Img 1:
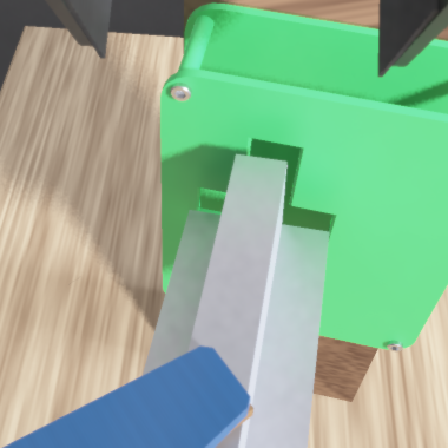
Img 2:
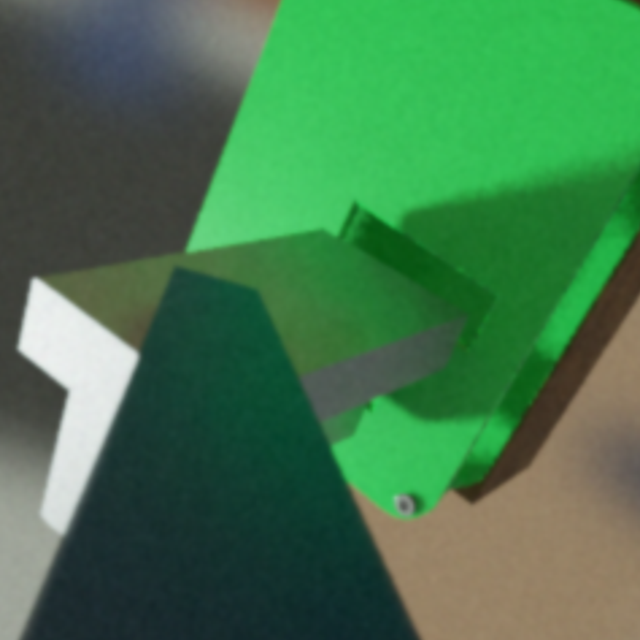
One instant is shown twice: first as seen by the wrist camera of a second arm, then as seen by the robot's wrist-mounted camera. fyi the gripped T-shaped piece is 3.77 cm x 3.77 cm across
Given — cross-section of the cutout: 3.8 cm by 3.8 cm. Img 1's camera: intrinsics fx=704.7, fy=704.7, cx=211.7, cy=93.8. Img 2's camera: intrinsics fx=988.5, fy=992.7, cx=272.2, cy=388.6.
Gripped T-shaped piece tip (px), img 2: (361, 348)
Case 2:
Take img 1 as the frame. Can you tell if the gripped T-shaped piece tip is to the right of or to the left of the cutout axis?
Left
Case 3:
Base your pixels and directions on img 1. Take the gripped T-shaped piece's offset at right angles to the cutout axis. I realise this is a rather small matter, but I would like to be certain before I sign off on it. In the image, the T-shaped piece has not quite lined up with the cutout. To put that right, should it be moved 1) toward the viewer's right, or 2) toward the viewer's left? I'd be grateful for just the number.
1
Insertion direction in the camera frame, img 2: [0.59, -0.20, 0.78]
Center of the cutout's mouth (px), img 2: (385, 323)
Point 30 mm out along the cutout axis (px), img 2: (307, 345)
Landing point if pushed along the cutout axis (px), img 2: (382, 341)
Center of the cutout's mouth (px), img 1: (268, 189)
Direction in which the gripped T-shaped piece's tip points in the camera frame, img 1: [0.20, -0.67, 0.71]
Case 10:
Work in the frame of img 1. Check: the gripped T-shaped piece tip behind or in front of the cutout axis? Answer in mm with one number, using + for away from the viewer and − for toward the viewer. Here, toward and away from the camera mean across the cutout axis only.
-3.8
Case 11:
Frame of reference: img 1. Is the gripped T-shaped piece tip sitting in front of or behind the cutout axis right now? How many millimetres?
In front, 3.8 mm
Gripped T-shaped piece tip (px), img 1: (259, 206)
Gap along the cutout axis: 8.8 mm
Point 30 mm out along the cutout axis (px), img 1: (249, 286)
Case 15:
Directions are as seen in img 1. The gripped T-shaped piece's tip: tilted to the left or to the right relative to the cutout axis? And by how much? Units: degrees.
0°
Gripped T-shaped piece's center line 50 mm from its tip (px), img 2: (207, 402)
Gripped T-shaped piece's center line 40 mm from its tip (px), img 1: (230, 348)
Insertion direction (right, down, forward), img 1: [0.21, -0.70, 0.68]
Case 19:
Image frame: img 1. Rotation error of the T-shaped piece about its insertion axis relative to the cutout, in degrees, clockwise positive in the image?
-4
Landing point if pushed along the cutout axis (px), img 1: (264, 179)
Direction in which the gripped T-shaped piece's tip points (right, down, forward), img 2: [0.61, -0.22, 0.76]
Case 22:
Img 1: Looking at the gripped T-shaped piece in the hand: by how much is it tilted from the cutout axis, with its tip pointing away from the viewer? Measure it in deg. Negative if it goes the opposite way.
+2
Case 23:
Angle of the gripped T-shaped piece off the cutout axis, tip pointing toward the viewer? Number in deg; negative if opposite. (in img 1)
-2
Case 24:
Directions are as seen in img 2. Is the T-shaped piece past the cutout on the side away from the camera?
Yes
